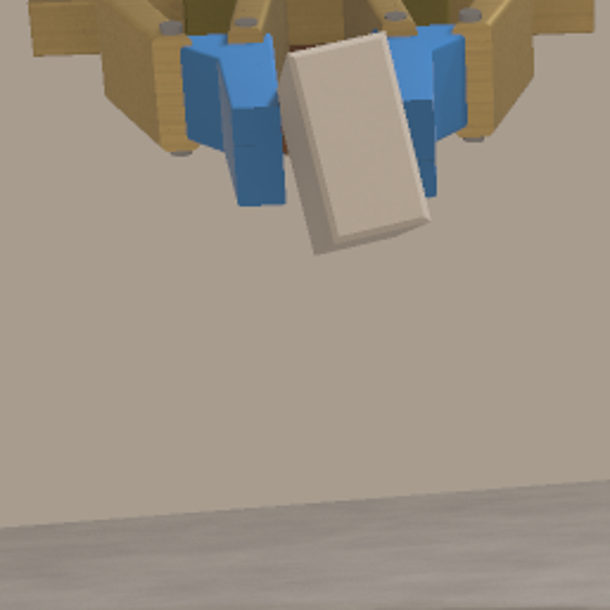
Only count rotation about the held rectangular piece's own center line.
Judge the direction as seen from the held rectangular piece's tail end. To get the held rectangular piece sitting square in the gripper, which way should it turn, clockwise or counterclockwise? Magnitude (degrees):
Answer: counterclockwise, 10.2°
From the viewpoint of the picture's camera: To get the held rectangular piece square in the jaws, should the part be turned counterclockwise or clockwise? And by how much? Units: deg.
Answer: clockwise, 10.2°
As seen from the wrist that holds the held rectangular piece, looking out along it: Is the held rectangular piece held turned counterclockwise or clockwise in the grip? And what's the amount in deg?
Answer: clockwise, 10.2°
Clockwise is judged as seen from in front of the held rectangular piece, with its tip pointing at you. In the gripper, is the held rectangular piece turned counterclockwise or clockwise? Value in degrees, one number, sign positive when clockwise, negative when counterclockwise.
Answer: -10.2
